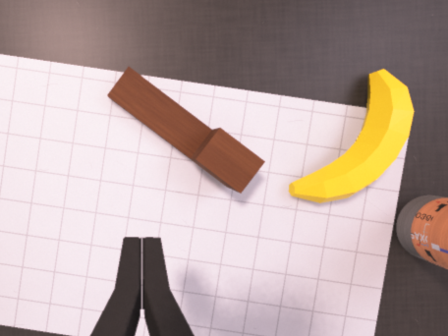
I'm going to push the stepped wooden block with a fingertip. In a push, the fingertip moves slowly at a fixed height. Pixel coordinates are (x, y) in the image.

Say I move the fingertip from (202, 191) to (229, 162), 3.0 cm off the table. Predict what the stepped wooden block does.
It slides, and turns counterclockwise by about 20° (seen from above).
